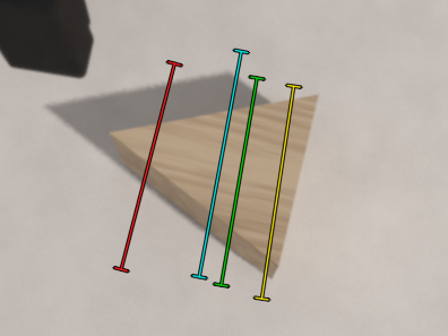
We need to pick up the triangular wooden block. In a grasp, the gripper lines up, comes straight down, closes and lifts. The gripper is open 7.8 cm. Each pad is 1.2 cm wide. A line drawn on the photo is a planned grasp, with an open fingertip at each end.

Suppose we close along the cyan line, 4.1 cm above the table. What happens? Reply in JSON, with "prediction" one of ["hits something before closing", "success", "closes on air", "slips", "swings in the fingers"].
{"prediction": "closes on air"}
